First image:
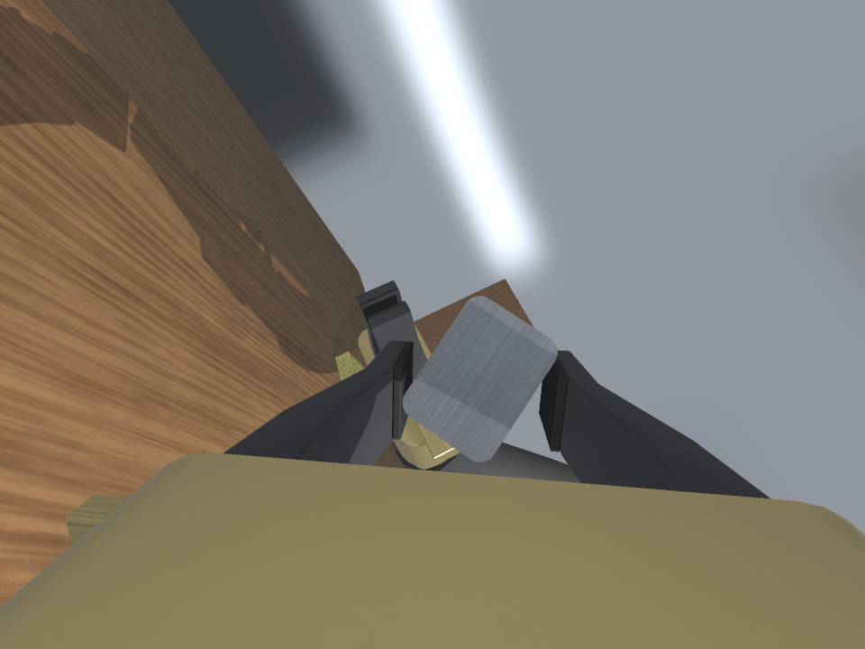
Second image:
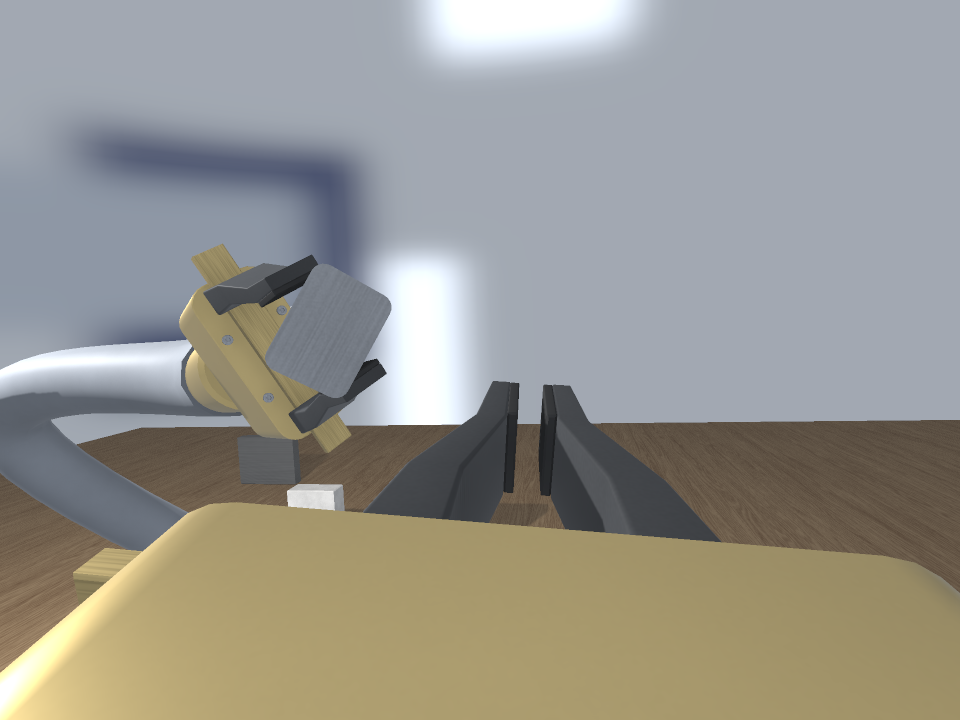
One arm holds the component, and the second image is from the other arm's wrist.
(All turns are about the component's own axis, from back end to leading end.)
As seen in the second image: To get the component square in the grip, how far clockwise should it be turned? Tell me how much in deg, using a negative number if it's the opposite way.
30

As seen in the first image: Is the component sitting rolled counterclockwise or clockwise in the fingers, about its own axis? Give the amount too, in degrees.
clockwise, 30 degrees

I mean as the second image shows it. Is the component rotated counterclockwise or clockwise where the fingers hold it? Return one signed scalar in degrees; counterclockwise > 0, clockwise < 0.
30
